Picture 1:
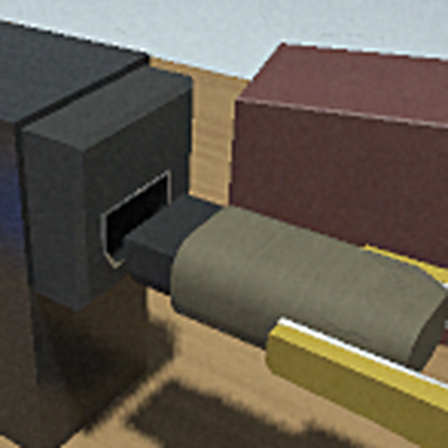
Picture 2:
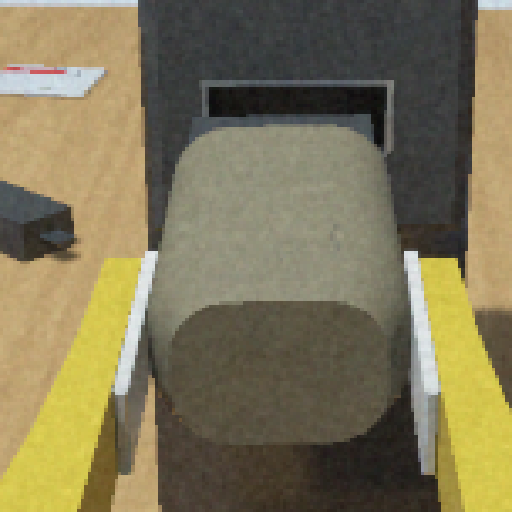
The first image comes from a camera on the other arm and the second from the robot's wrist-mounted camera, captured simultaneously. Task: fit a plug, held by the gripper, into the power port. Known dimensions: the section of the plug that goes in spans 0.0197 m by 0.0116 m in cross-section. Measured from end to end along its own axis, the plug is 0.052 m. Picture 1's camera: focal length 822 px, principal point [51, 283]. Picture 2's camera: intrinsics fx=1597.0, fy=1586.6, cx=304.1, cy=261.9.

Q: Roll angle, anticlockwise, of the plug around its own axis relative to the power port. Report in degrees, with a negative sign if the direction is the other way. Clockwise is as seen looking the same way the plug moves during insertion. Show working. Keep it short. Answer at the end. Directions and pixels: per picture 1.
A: Across its tip, its midline runs from [154, 264] to [154, 214]
Matched to the power port, that would run from [153, 265] to [154, 213]
So it's rolled about 1° anticlockwise
=> 1
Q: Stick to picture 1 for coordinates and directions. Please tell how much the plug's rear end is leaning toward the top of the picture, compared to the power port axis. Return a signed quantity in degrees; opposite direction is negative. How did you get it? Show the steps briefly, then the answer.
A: Tip at [154, 240]
50 mm back along its center line: [415, 338]
If it were straight, that would be at [415, 339]
The difference has a component of 1.2 px toward the top of the picture
At about 6.39 px/mm, that's 1.2 / 6.39 = 0.2 mm
Its rear end leans asin(0.2 / 50) = 0° that way
=> 0
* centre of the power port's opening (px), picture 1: [137, 221]
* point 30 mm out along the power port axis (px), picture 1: [276, 273]
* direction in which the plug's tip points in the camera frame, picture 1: [-0.75, -0.34, 0.56]
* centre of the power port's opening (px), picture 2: [297, 137]
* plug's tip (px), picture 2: [282, 163]
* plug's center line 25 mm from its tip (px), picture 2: [281, 249]
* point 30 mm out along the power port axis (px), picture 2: [297, 235]
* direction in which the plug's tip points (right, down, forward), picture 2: [-0.01, -0.39, 0.92]
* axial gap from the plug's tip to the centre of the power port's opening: 5.2 mm
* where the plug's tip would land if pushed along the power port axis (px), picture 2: [282, 148]
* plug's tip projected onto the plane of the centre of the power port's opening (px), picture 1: [132, 231]
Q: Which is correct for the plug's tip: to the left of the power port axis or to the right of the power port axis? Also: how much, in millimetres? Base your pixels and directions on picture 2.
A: 1.7 mm left
